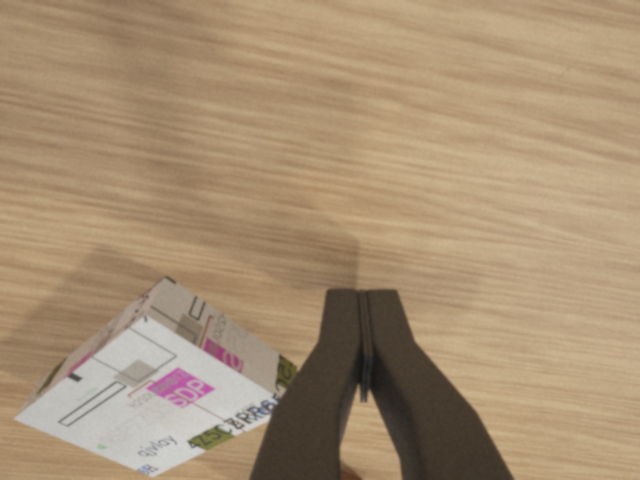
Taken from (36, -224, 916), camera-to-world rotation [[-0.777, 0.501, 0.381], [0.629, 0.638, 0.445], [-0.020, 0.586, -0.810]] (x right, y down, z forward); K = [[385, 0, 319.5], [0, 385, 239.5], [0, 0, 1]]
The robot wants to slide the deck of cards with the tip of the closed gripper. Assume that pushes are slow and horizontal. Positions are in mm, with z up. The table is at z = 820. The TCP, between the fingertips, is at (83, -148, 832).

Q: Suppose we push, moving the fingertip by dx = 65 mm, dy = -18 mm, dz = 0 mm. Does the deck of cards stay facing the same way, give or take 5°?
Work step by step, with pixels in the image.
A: The push goes from (360, 313) to (180, 365).
In the image, it goes mostly left.
The center of mass is at (158, 392). Projected to the push's height, it's at (155, 400).
The push's line passes above the center of mass.
Pushing left, above the center of mass, turns it counterclockwise.
Answer: No.

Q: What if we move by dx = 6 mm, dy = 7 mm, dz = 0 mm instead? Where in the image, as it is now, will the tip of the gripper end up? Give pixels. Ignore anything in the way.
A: (356, 332)

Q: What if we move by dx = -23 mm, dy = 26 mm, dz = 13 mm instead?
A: (479, 361)
